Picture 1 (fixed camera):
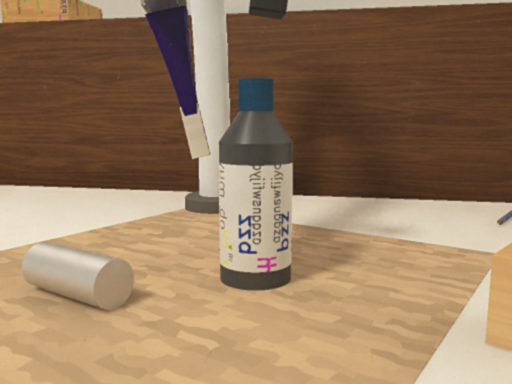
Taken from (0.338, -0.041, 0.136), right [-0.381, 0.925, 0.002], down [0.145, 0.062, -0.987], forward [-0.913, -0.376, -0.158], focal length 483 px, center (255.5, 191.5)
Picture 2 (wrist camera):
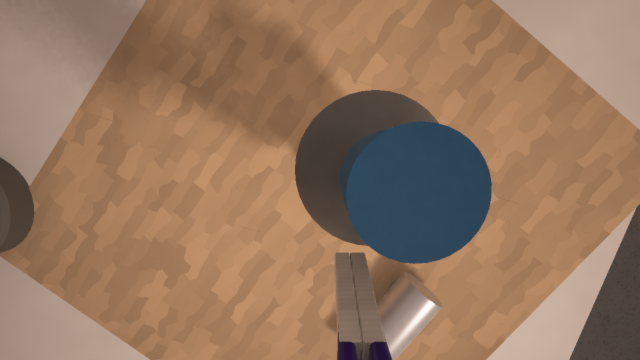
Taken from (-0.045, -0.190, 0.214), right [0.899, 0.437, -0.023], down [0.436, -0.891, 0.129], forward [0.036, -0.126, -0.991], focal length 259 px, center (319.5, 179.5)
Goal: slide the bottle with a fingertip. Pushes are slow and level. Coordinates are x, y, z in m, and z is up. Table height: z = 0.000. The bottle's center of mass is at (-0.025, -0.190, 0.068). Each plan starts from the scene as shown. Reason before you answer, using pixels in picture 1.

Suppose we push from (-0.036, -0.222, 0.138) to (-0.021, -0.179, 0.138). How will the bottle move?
Center of mass: (255, 198)
Path: (226, 112) to (266, 112)
The push is 0.138 m up, and the edge of the base is 0.030 m past the center of mass.
Tipping takes table friction over about 0.2, and most tables have more.
Answer: It starts to tip over.

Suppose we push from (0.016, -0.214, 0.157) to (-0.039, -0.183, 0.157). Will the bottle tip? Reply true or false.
Center of mass: (255, 198)
Path: (204, 86) to (270, 88)
The push is 0.157 m up, and the edge of the base is 0.030 m past the center of mass.
Tipping takes table friction over about 0.2, and most tables have more.
Answer: true
